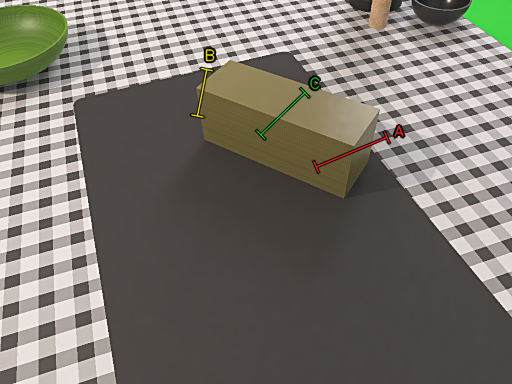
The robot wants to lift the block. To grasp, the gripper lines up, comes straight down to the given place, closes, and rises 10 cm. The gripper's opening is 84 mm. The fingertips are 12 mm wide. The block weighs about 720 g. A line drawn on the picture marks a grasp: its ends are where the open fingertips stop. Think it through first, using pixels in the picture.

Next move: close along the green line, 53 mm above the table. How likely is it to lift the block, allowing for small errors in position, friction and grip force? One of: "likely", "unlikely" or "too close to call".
Open fingertips: (260, 134) and (304, 92)
Way in: clear.
The fingers overlap it by 19 mm from their tips.
Width at the pads: 62 mm
Once gripped, the pads press on it head-on.
Weight: about 720 g
Center of mass: (284, 125), 2 mm horizontally from the middle of where it's gripped
The pads can hold that.
Answer: likely
